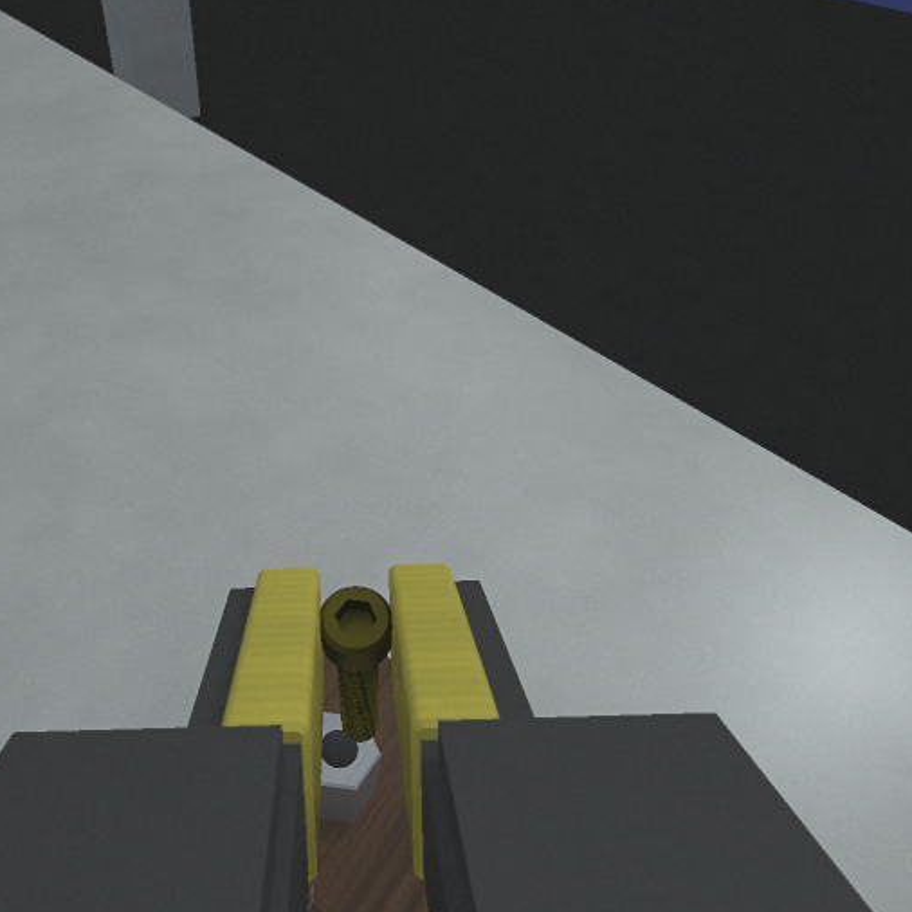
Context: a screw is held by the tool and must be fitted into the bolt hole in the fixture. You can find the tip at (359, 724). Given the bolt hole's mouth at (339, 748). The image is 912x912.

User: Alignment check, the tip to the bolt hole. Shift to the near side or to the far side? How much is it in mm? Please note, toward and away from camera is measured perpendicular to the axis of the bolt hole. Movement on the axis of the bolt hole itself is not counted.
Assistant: far side, 2.8 mm
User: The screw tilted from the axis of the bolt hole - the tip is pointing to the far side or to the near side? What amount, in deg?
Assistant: far side, 5°
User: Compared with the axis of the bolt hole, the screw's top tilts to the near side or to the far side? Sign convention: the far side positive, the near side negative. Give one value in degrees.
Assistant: -5
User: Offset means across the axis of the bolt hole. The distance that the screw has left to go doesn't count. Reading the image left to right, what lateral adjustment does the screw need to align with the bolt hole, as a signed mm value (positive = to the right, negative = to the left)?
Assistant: -2.6 mm
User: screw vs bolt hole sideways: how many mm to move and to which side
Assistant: 2.6 mm, left
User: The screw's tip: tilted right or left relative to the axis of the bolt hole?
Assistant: right
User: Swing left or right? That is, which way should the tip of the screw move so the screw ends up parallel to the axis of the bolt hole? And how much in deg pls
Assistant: left, 3°
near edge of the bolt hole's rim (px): (337, 768)
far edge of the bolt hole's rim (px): (340, 729)
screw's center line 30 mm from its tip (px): (355, 621)
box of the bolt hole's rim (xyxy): [319, 729, 358, 768]
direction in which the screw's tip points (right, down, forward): [0.05, 0.66, 0.75]
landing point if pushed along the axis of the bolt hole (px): (355, 769)
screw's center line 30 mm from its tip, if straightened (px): (372, 598)
